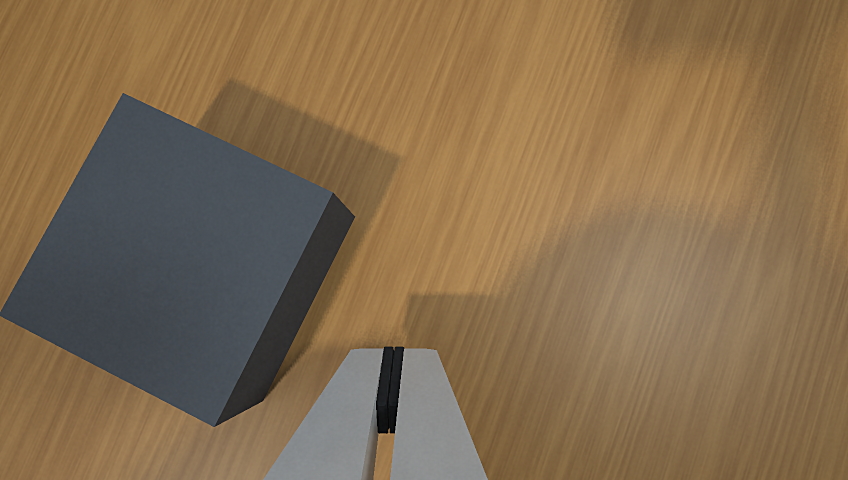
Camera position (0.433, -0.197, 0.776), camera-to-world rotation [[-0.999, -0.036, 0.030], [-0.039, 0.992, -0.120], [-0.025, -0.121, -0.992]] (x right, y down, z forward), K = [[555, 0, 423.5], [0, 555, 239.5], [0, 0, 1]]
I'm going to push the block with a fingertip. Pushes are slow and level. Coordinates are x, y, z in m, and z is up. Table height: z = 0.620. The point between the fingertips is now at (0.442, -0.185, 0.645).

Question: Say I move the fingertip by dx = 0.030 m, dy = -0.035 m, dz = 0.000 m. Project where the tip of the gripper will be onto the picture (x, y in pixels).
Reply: (277, 205)

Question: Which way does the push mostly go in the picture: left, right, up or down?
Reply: up

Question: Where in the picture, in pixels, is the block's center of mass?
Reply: (198, 259)

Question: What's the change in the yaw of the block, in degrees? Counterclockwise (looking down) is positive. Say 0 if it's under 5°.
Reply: 25

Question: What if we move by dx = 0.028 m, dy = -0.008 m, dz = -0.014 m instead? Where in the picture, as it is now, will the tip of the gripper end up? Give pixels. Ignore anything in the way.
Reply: (292, 320)

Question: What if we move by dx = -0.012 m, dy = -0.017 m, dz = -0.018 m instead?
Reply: (449, 290)

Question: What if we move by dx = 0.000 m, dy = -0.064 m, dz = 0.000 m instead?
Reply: (406, 93)
